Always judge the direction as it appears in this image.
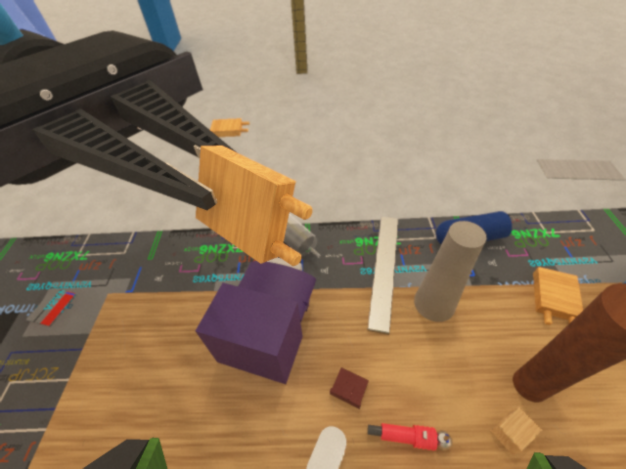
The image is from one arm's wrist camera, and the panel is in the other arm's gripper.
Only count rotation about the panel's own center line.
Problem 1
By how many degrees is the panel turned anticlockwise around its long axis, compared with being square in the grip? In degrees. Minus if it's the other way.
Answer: -27

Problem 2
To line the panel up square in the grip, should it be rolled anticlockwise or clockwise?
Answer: anticlockwise
